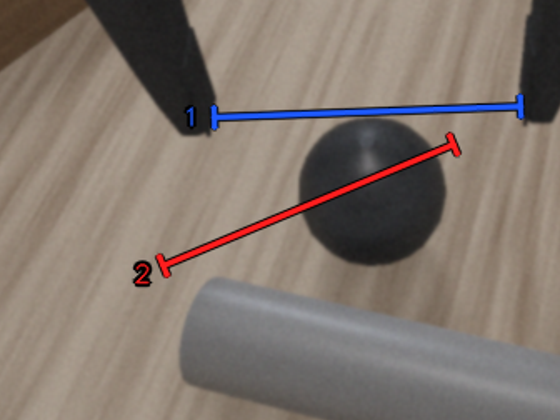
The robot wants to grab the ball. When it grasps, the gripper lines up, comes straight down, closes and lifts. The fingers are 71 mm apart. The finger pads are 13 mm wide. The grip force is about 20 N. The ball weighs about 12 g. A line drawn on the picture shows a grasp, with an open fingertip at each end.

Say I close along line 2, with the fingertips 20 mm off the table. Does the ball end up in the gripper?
Yes
